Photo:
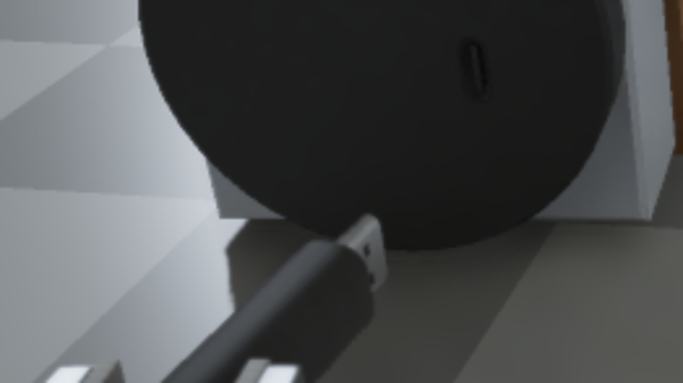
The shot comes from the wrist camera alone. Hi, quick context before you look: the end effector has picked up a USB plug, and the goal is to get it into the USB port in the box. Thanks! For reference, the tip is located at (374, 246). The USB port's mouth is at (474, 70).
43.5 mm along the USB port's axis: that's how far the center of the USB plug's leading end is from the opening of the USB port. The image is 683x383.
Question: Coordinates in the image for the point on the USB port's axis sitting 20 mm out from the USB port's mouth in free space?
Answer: (429, 141)
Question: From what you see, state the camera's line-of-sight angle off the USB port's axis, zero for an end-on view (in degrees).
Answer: 30
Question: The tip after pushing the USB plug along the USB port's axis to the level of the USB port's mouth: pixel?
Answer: (483, 73)
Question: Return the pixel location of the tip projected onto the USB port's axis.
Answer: (364, 243)
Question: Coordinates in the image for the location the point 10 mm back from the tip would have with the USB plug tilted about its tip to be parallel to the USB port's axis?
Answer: (341, 298)
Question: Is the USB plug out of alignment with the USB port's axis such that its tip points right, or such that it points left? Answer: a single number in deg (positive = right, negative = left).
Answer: 11
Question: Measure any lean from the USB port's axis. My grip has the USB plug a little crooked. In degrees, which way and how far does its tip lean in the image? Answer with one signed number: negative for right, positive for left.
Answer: -11°
